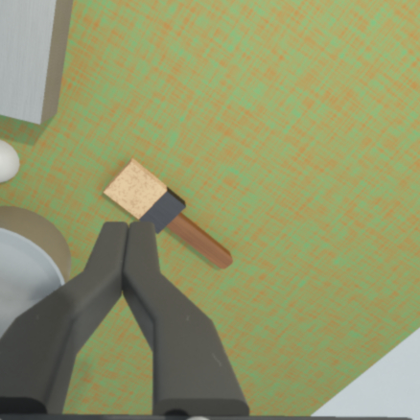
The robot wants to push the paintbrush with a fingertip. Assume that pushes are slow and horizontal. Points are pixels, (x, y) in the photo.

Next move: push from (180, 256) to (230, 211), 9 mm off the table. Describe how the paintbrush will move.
It slides, and turns counterclockwise by about 40° (seen from above).
